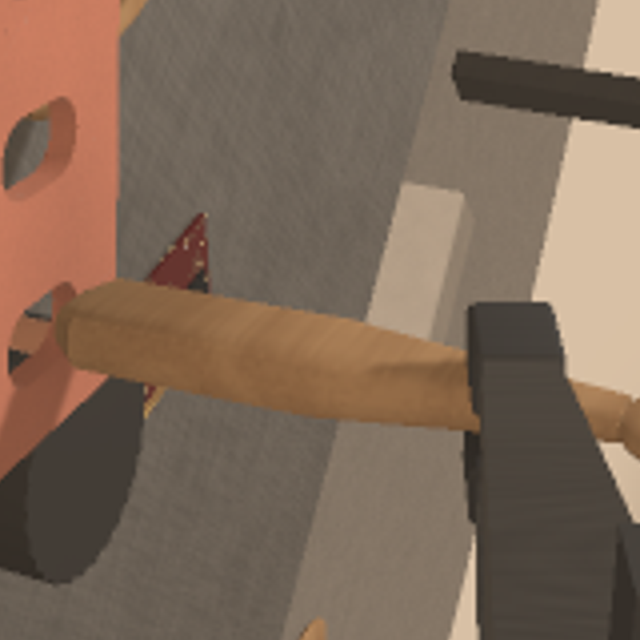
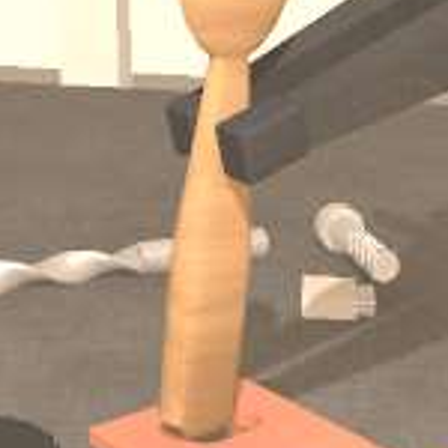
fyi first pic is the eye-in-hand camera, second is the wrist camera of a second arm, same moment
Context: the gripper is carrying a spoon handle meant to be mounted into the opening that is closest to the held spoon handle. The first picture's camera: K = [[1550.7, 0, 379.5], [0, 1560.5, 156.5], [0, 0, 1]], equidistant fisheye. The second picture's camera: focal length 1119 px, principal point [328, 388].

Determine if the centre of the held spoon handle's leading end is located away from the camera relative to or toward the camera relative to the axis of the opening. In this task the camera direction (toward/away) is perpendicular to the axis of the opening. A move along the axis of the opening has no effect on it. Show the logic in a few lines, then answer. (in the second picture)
The second picture: leading end at [195, 429], opening at [220, 425]
The first picture: leading end at [73, 317], opening at [44, 334]
Let g be the gap along the axis, d the offset away from the second picture's camera, and s the offset to the right in the second picture
s ≈ -5.0 mm
In the second picture it looks -0.9 mm out along the axis: 0.89 g + 0.45 d + 0.01 s = -0.9
In the first picture it looks -3.0 mm across the axis (down is positive): 0.99 d - 0.17 s = -3.0
Solving: g = 1.0 mm, d = -3.9 mm
Answer: Toward
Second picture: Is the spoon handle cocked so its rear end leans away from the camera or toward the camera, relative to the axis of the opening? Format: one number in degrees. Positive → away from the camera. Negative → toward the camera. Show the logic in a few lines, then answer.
If it were straight, the spoon handle would be seen about 63° from end-on
It's seen about 62° from end-on
Its rear end leans 63 - 62 = 1° toward the camera, so its leading end points away from the camera
Answer: -1
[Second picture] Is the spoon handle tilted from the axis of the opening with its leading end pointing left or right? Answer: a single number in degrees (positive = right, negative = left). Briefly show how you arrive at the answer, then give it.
Leading end at [195, 429]
50 mm back along its center line: [217, 186]
If it were straight, that would be at [199, 184]
The difference has a component of 18.1 px right
At about 5.54 px/mm, that's 18.1 / 5.54 = 3.3 mm
Its rear end leans asin(3.3 / 50) = 4° that way, so its leading end points left
Answer: -4
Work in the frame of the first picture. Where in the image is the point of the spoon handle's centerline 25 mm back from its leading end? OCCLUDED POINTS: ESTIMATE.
[246, 351]
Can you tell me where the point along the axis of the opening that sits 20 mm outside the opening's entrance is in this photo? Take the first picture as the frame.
[185, 367]
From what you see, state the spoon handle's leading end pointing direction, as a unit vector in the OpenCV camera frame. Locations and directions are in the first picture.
[-0.94, -0.13, 0.32]
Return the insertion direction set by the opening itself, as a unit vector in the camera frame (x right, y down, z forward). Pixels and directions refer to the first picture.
[-0.95, -0.16, 0.27]
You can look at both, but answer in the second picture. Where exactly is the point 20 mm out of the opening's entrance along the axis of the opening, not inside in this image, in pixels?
[222, 334]
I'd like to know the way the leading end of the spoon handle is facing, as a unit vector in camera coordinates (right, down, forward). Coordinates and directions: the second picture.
[-0.13, 0.90, 0.42]
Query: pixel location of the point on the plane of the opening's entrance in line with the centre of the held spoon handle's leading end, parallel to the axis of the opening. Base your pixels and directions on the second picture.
[195, 433]
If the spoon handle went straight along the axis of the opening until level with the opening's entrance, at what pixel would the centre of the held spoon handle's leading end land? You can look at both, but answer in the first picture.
[67, 316]
